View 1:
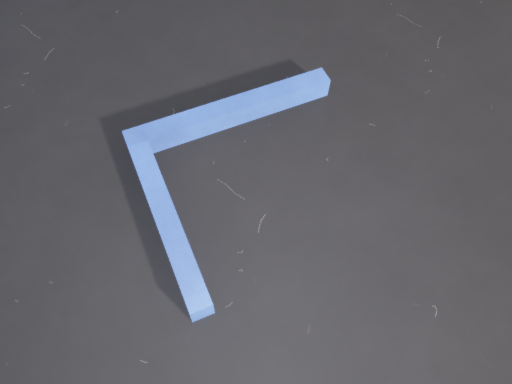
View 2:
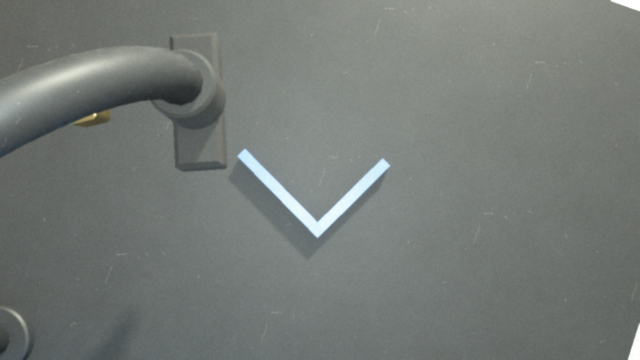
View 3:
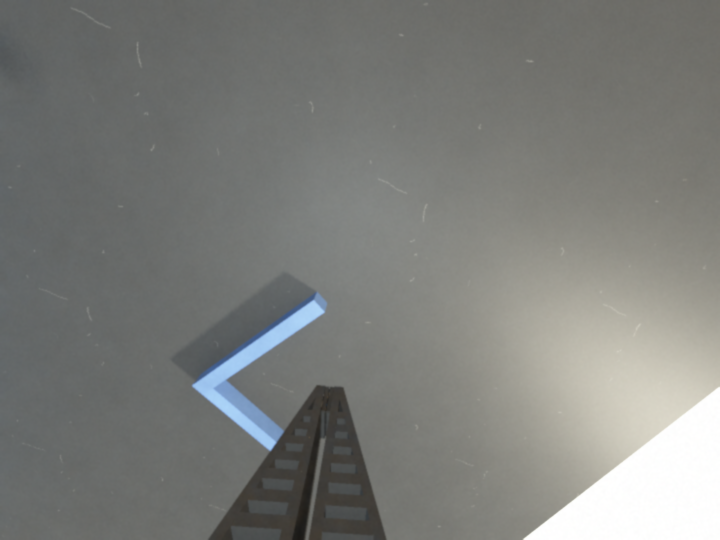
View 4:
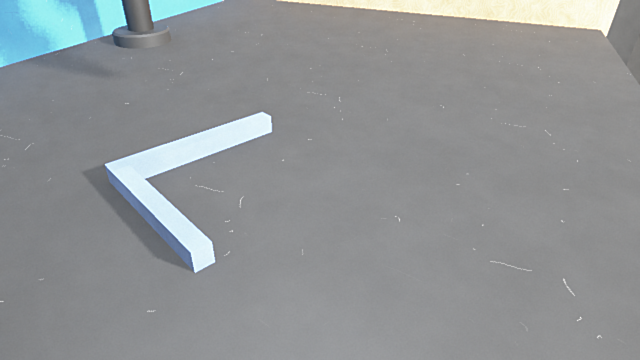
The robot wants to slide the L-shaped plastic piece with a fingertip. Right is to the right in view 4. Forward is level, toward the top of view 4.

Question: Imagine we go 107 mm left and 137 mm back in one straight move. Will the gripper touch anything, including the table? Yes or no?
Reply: No
